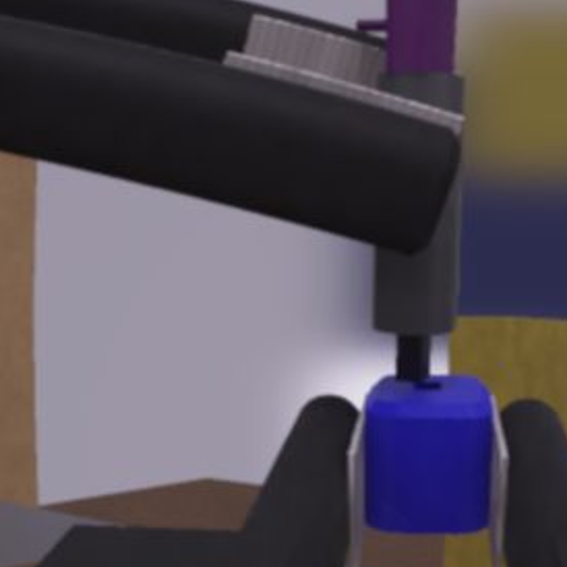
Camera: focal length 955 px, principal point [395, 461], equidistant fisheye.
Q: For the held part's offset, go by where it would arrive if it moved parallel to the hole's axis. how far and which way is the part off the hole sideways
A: 2 mm left

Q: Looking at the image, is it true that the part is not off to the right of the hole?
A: Yes

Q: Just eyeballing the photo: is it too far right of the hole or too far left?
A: It's too far left.
